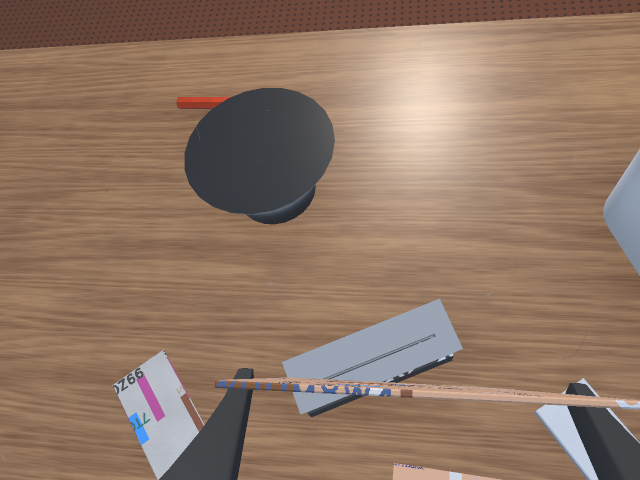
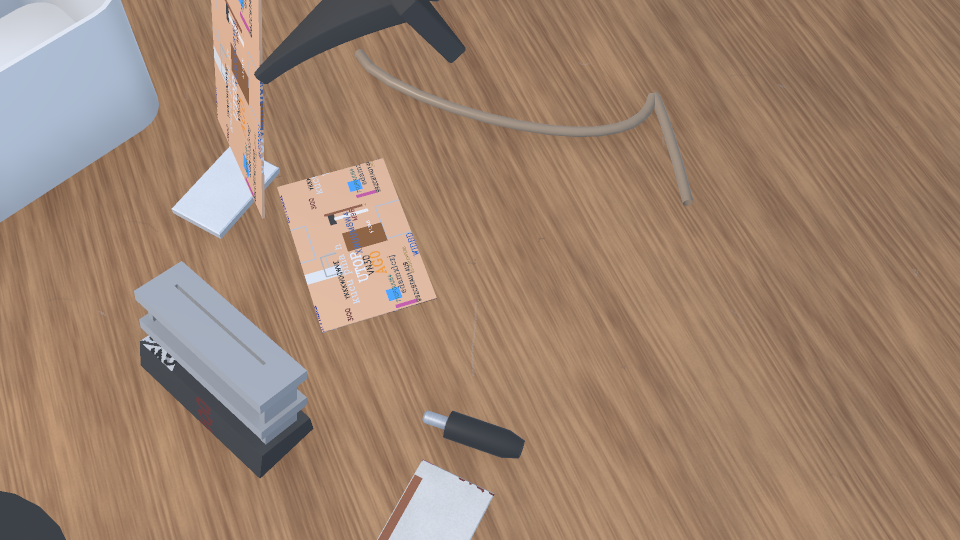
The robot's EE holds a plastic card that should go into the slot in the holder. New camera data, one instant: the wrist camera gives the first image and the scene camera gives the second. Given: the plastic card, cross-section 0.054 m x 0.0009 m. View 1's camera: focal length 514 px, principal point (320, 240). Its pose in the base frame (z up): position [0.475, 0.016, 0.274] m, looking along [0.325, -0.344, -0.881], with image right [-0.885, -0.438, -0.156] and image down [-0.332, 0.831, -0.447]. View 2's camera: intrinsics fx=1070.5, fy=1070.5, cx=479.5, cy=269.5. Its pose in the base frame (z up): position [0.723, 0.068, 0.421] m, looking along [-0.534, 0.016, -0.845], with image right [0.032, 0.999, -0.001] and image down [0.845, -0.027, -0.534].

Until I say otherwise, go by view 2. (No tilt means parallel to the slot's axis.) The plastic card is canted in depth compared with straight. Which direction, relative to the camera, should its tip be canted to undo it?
Away from the camera
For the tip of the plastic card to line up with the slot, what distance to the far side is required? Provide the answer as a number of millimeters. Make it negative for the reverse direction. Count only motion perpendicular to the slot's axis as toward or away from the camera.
-3.0
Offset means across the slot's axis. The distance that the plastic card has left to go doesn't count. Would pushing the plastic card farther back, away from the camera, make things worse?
Yes
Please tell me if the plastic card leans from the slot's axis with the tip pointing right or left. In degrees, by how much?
left, 1.0°
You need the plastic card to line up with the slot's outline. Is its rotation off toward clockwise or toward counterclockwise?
It's off toward clockwise.
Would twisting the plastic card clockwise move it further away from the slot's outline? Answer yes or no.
Yes
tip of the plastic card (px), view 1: (384, 383)
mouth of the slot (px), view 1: (378, 358)
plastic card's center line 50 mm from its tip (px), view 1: (405, 388)
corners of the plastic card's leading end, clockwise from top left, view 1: (293, 377), (477, 386), (477, 390), (293, 380)
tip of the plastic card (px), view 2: (240, 166)
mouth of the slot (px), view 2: (219, 323)
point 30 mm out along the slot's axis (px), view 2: (214, 275)
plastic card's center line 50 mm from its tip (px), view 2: (235, 46)
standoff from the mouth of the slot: 84.1 mm
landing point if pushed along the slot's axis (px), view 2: (248, 315)
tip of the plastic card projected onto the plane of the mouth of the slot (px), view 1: (378, 386)
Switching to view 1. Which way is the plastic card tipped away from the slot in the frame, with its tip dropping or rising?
rising
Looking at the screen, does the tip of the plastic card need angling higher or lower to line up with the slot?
Lower
